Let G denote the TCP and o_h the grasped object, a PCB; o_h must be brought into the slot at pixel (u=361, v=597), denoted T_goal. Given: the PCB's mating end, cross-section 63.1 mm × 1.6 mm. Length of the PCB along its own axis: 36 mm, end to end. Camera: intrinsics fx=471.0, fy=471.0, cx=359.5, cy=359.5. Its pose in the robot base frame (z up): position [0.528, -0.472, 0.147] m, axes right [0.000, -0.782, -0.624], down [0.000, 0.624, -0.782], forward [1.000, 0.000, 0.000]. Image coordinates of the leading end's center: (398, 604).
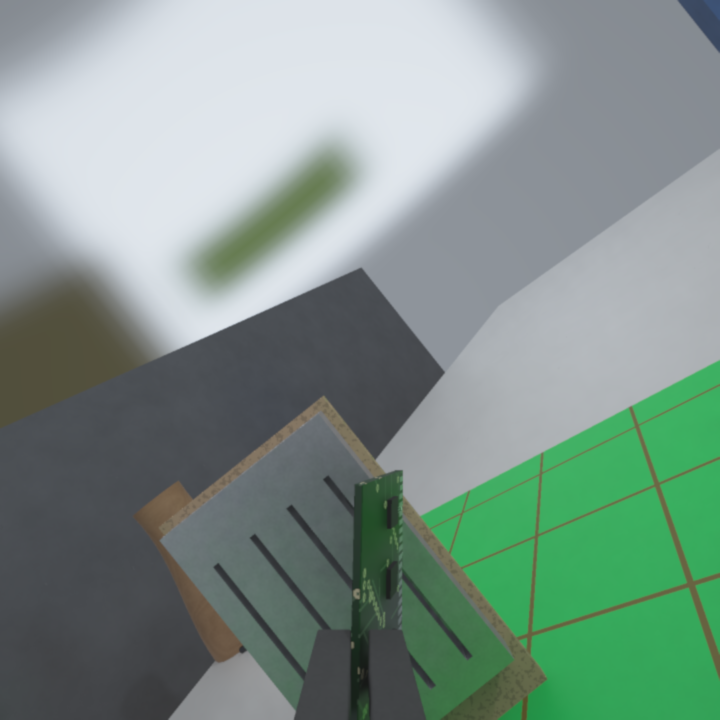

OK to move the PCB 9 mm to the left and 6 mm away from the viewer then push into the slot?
No. Tilt the PCB's rear end 16° to the right and 10° away from the viewer, pivoting on its leading end. Turn it 39° anticlockwise, as seen from its rear end. Then make that move, and push it straight in.

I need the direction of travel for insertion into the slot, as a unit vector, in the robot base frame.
[1.00, 0.00, 0.00]

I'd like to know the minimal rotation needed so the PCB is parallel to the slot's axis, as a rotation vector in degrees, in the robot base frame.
[0, -17, 8]

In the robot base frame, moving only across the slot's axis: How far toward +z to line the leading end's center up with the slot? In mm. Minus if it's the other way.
1

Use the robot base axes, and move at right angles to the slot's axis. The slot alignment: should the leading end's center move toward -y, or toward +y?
+y

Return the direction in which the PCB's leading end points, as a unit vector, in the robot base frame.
[0.95, -0.13, -0.30]

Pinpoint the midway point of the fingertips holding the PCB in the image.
(359, 659)

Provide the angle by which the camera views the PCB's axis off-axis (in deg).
22°

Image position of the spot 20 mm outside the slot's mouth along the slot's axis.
(361, 640)

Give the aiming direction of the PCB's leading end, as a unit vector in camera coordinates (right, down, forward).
[0.29, 0.15, 0.95]

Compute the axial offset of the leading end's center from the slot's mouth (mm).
16 mm

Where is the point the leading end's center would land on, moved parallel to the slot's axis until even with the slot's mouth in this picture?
(393, 573)

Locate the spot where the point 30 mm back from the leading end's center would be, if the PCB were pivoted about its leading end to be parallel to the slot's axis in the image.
(412, 693)
